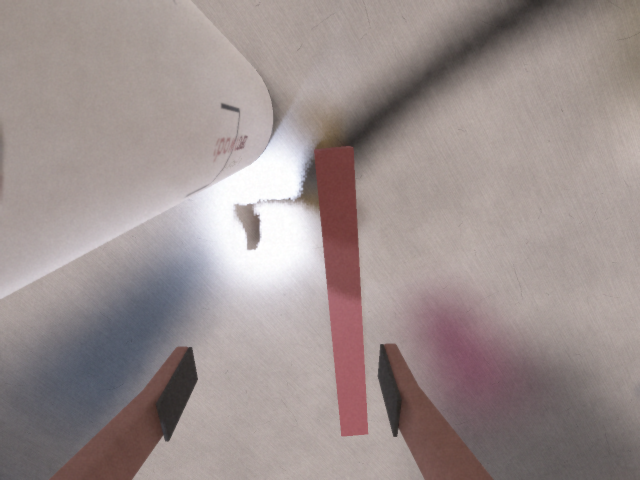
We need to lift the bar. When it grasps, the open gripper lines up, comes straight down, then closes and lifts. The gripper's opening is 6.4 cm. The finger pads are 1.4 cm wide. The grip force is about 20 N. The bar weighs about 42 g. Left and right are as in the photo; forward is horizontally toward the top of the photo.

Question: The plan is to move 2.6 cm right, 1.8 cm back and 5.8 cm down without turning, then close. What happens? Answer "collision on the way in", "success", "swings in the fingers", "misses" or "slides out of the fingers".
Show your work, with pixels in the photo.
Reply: Open fingertips: (286, 312) and (402, 310)
Their height above the table: 0.8 cm
Way in: clear.
The fingers overlap it by 0.8 cm from their tips.
Width at the pads: 1.7 cm
Once gripped, the pads press on it about 5° from head-on.
Weight: about 42 g
Center of mass: (344, 311), 0.1 cm horizontally from the middle of where it's gripped
The pads can hold that.
Answer: success

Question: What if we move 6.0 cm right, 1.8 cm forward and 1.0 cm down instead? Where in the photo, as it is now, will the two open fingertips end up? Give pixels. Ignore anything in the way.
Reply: (366, 301) and (540, 299)

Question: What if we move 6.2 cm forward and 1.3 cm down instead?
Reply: (183, 176) and (383, 175)

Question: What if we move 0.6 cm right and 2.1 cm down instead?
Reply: (228, 326) and (382, 323)
